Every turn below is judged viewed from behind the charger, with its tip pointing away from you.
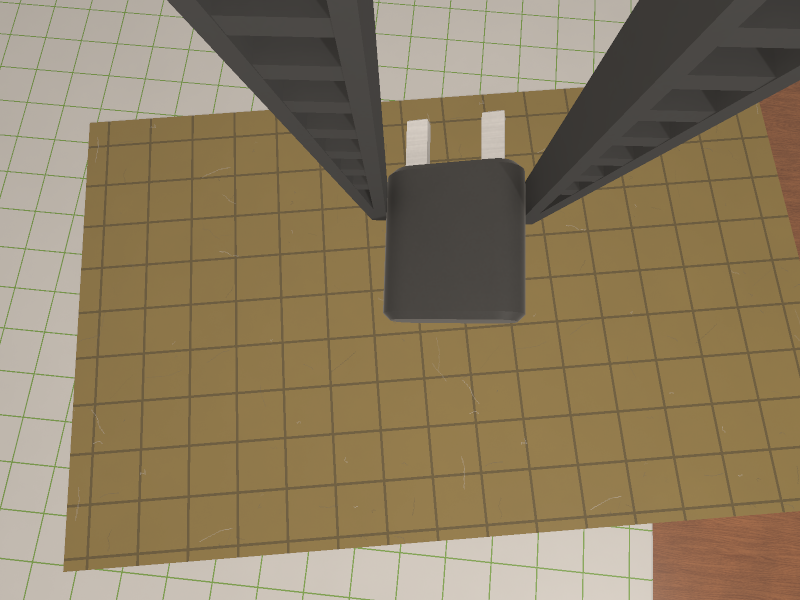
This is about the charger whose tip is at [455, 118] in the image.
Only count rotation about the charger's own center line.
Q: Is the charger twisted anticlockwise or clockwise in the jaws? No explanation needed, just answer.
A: Anticlockwise
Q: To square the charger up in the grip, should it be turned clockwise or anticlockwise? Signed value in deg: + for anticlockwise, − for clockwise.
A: -15
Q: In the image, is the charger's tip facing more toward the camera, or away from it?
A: Away
